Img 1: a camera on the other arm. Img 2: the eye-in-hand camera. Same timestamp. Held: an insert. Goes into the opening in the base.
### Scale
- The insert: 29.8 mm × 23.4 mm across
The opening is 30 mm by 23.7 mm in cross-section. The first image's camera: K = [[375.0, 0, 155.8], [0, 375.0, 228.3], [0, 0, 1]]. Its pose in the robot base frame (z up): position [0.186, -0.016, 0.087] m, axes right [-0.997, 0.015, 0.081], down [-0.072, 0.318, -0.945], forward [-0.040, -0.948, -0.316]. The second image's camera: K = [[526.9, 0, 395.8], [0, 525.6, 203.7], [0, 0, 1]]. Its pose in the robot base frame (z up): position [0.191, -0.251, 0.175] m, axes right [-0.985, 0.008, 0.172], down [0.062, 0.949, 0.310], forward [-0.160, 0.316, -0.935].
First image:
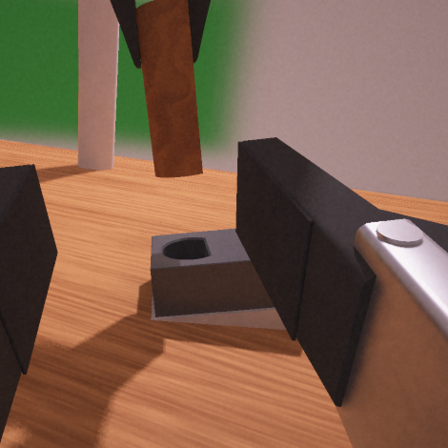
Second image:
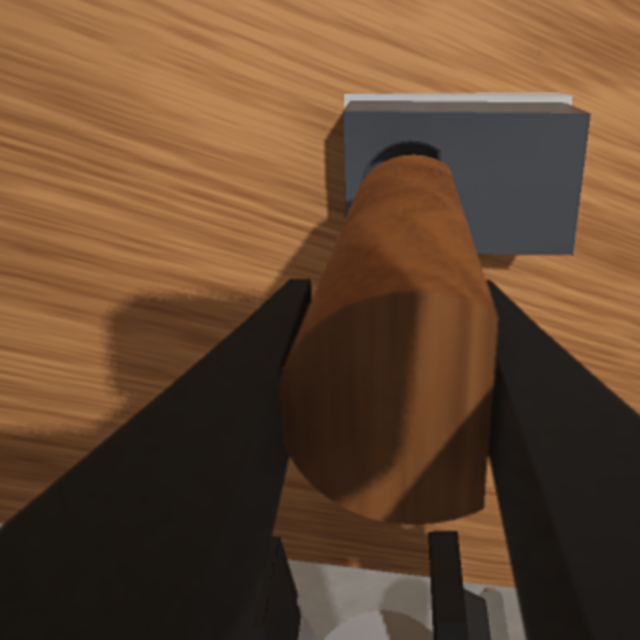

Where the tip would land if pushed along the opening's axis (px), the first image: (189, 244)
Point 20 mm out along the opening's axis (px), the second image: (411, 209)
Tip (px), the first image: (183, 172)
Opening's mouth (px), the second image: (409, 189)
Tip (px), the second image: (412, 214)
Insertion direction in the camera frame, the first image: [0.10, 0.94, 0.32]

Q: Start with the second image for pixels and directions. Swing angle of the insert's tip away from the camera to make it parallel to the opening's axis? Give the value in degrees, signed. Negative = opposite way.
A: -3

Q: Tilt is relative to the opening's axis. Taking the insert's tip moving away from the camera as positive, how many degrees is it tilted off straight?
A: 3°
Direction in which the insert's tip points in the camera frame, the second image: [0.03, -0.27, 0.96]
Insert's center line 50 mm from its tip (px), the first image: (173, 68)
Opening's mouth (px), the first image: (190, 247)

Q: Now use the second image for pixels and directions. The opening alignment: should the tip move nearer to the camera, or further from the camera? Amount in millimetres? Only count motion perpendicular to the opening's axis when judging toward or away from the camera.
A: Further, 5.4 mm

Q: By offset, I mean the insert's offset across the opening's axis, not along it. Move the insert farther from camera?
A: Yes

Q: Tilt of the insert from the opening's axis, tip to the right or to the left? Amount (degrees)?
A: Right, 1°
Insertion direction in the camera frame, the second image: [0.01, -0.31, 0.95]
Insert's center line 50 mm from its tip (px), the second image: (412, 306)
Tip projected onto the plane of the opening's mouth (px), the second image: (409, 173)
